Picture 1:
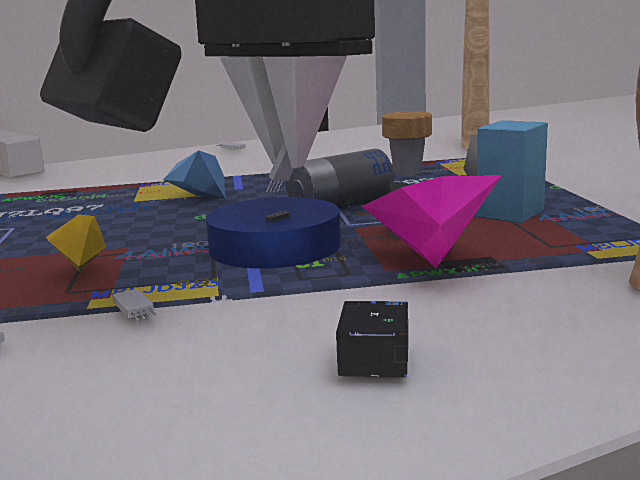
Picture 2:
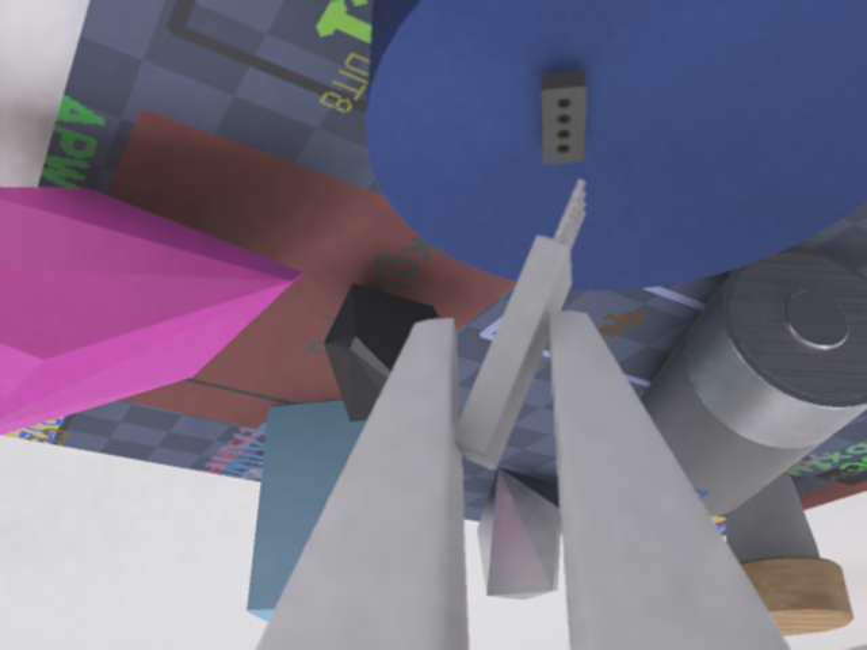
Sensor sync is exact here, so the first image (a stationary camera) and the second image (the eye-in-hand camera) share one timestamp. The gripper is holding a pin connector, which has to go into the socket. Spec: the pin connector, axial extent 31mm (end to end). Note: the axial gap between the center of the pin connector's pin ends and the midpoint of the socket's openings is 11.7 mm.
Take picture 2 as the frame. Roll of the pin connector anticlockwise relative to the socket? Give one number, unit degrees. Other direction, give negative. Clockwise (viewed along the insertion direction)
0
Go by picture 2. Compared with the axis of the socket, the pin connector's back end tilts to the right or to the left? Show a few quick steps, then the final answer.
Leading end at (581, 197)
30 mm back along its center line: (476, 451)
If it were straight, that would be at (610, 457)
The difference has a component of 137.8 px to the left
At about 10.4 px/mm, that's 137.8 / 10.4 = 13.2 mm
Its back end leans asin(13.2 / 30) = 26° that way, so its leading end points to the right
Final answer: Left
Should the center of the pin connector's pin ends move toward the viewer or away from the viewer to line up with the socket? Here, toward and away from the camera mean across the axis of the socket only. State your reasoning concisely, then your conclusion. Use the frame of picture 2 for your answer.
Picture 2: leading end at (581, 197), socket at (563, 127)
Picture 1: leading end at (272, 192), socket at (277, 214)
Let g be the gap along the axis, d the offset away from picture 2's camera, and s the offset to the right in picture 2
s ≈ 1.2 mm
In picture 2 it looks 7.7 mm out along the axis: 0.73 g + 0.68 d - 0.01 s = 7.7
In picture 1 it looks 11.3 mm out along the axis: 0.97 g + 0.19 d + 0.17 s = 11.3
Solving: g = 11.7 mm, d = -1.2 mm
Final answer: Away
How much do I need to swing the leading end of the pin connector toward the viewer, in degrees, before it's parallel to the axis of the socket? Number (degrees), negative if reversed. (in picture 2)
-12
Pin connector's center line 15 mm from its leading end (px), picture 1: (284, 166)
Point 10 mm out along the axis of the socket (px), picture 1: (276, 195)
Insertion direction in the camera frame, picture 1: [0.05, 0.95, 0.29]
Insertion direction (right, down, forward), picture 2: [0.00, -0.86, 0.50]
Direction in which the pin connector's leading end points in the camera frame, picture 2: [0.40, -0.89, 0.21]
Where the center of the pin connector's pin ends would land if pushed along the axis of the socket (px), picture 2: (572, 118)
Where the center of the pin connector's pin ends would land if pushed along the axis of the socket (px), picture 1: (273, 214)
